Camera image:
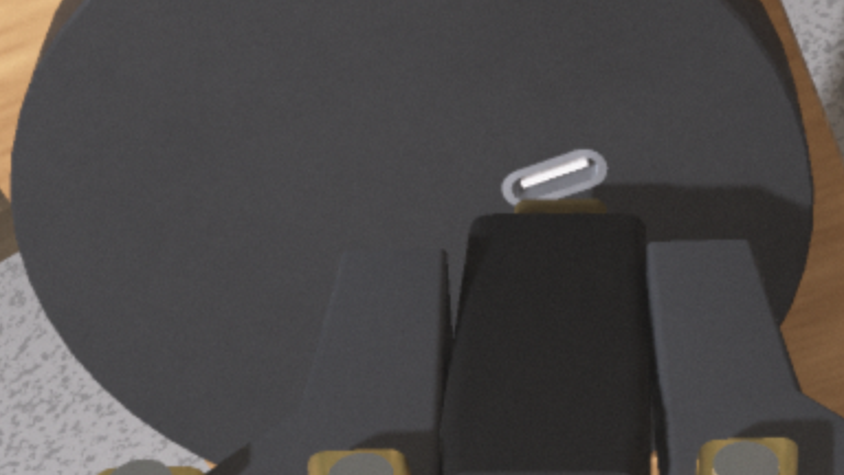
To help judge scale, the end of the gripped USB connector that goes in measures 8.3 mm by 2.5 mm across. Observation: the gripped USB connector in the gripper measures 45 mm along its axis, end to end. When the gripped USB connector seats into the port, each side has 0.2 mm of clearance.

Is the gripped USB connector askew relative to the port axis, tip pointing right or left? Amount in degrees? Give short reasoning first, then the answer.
Tip at (560, 209)
30 mm back along its center line: (549, 392)
If it were straight, that would be at (569, 445)
The difference has a component of 18.0 px left
At about 13.02 px/mm, that's 18.0 / 13.02 = 1.4 mm
Its rear end leans asin(1.4 / 30) = 3° that way, so its tip points right
Answer: Right, 3°

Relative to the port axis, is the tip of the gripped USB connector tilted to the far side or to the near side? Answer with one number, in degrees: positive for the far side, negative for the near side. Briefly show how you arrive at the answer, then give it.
If it were straight, the gripped USB connector would be seen about 38° from end-on
It's seen about 28° from end-on
Its rear end leans 38 - 28 = 10° to the near side, so its tip points to the far side
Answer: +10

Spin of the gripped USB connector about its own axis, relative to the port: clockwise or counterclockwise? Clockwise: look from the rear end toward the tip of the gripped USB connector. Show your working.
Across its tip, its midline runs from (514, 210) to (606, 209)
Matched to the port, that would run from (518, 224) to (603, 195)
So it's rolled about 21° clockwise
Answer: Clockwise

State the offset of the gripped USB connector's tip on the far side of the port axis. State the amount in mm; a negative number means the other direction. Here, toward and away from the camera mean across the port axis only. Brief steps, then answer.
Tip at (560, 209), port at (554, 178)
Gap along the axis ≈ 9.3 mm
Pushed straight in, it lands at (558, 149)
Its miss has a component of 29.6 px to the near side
Scale that way ≈ 8.62 px/mm
Offset = 29.6 / 8.62 = 3.4 mm
Answer: -3.4

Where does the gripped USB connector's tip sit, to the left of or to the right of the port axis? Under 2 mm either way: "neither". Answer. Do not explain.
neither
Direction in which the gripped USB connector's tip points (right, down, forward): [0.03, -0.49, 0.87]
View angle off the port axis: 37°
